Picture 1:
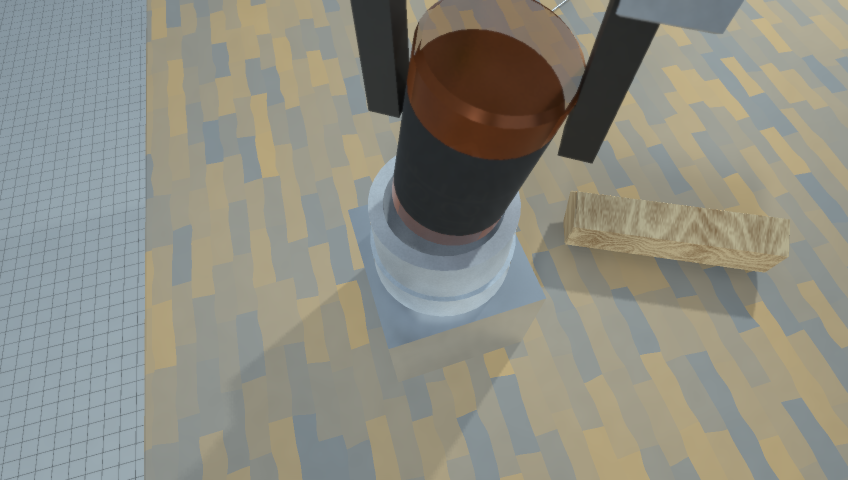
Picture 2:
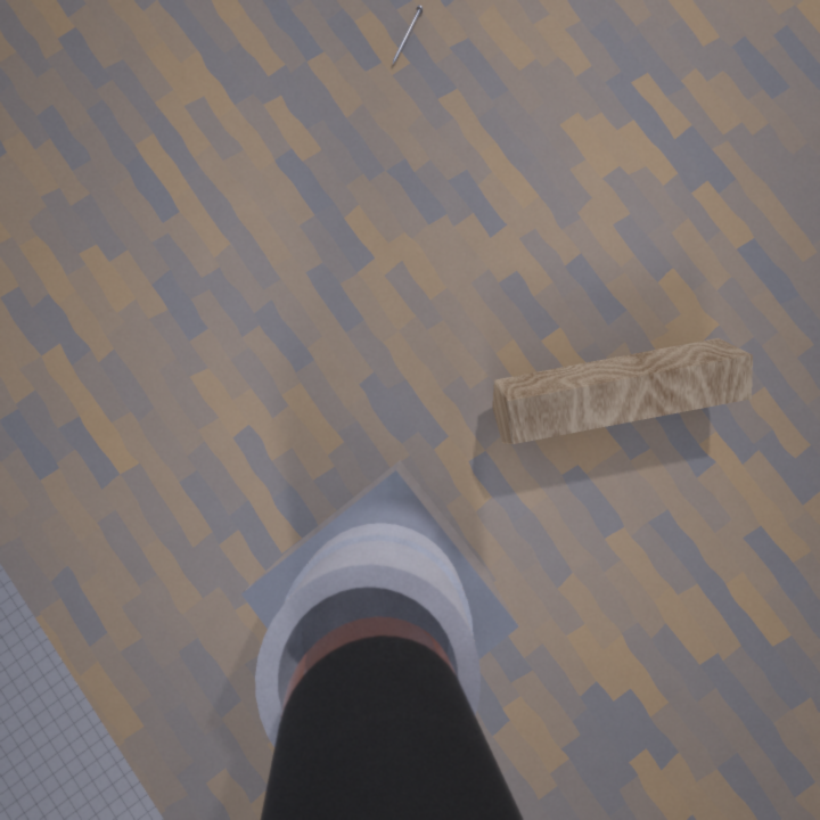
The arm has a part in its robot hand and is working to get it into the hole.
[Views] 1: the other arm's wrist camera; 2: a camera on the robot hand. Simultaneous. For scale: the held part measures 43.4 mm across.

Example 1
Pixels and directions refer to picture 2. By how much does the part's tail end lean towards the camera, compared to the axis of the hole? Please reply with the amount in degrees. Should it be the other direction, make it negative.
-1
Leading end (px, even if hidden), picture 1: (447, 195)
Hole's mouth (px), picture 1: (444, 201)
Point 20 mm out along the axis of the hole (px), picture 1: (445, 171)
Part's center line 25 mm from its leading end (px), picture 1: (460, 160)
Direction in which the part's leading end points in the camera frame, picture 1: [-0.13, 0.38, 0.92]
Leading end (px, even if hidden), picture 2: (372, 699)
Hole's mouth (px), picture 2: (368, 679)
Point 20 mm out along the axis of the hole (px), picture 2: (359, 732)
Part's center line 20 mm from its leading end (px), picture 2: (380, 764)
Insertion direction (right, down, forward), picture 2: [0.00, 0.07, 1.00]
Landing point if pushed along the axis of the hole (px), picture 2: (374, 684)
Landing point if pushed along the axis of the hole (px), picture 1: (447, 204)
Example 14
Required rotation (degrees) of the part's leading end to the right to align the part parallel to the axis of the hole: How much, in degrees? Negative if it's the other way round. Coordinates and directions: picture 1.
9
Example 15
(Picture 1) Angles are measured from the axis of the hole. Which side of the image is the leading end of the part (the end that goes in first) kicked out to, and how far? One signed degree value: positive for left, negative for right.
9°
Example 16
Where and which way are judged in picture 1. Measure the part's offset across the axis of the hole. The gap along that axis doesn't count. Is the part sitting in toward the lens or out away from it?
in
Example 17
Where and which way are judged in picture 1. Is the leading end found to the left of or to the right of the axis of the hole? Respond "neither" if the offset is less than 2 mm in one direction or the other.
neither
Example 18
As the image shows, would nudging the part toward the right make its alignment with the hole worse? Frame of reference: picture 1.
Yes
